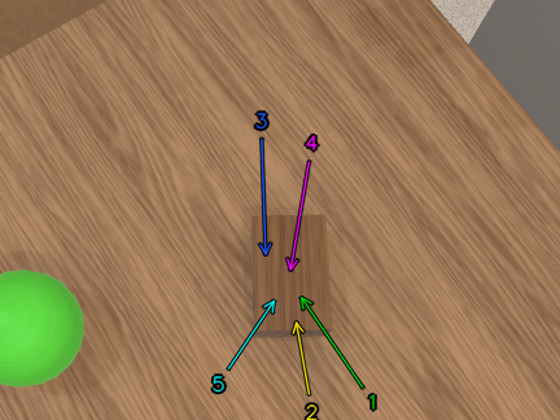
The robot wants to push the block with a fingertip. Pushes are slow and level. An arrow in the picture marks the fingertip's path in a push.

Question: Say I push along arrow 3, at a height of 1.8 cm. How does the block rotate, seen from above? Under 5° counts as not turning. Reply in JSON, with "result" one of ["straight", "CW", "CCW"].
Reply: {"result": "CCW"}

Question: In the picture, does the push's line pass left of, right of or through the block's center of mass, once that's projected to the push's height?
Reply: Left of it

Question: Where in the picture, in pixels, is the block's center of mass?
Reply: [289, 277]

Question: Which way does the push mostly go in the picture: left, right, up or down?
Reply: down

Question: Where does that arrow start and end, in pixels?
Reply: From [261, 138] to [265, 254]
